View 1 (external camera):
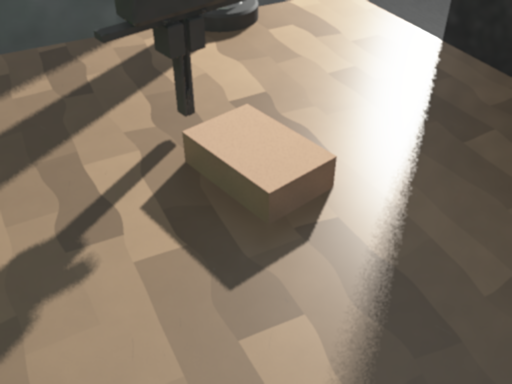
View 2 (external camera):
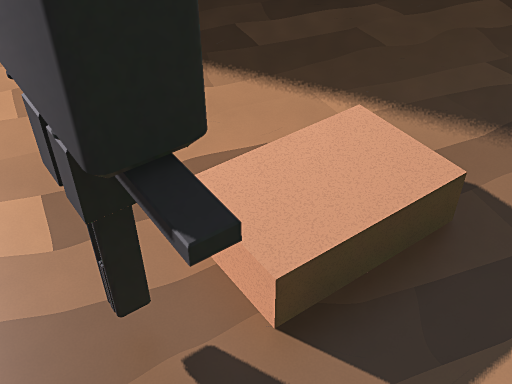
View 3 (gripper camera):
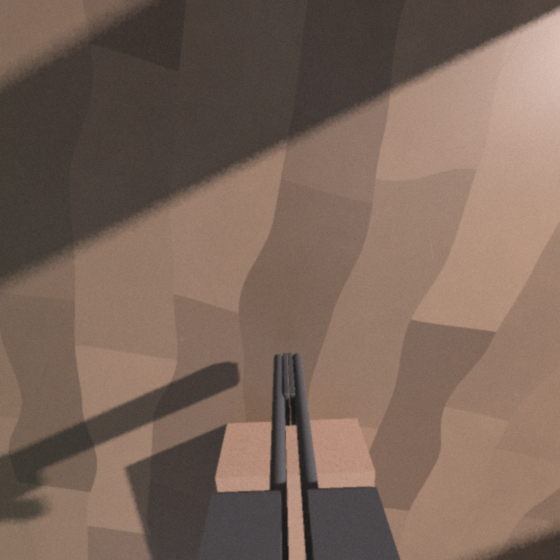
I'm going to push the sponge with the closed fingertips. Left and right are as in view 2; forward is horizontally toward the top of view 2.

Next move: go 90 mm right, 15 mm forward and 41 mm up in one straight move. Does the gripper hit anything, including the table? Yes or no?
No
